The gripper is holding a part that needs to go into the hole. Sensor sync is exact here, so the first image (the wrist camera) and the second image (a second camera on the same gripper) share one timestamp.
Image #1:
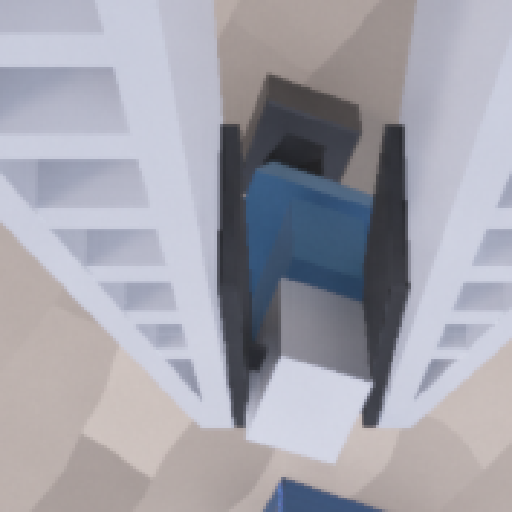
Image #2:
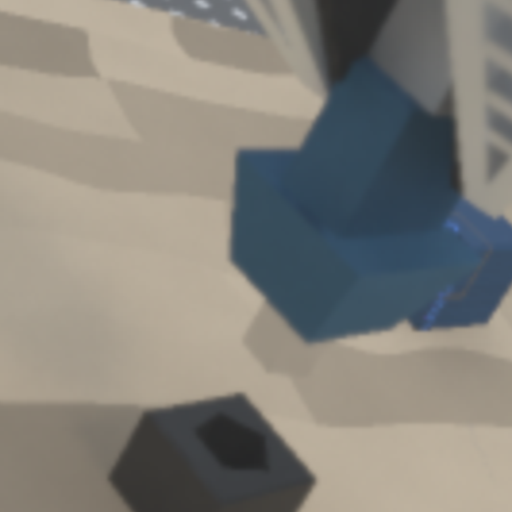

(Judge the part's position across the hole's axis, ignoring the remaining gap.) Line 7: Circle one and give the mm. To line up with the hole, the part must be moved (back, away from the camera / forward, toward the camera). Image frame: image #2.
Back, away from the camera, 1 mm
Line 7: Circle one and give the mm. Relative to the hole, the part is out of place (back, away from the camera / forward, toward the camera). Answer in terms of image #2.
Forward, toward the camera, 1 mm
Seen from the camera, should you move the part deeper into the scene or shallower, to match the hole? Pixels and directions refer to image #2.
Deeper
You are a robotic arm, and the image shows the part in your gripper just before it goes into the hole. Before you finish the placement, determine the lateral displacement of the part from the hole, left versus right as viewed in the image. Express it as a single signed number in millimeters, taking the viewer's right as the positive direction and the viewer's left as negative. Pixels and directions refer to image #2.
-1 mm
